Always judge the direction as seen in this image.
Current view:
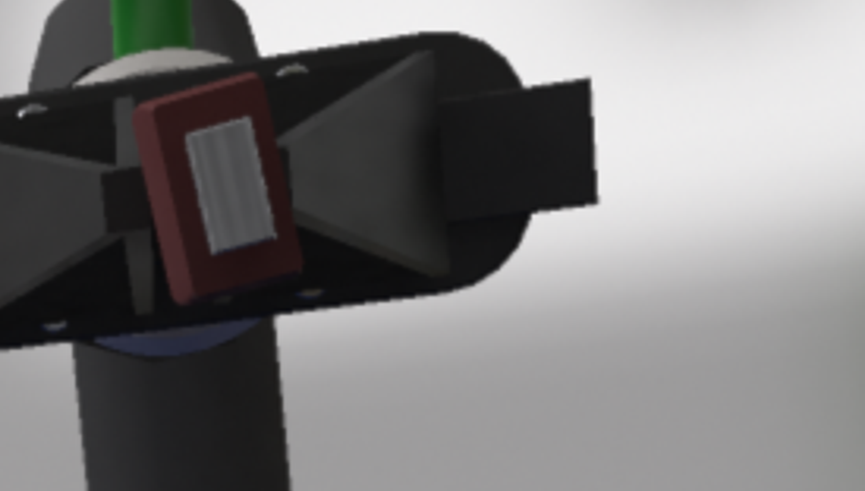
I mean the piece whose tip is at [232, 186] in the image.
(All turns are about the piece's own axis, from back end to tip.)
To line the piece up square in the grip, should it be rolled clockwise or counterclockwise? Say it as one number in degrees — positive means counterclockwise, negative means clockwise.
-7.5
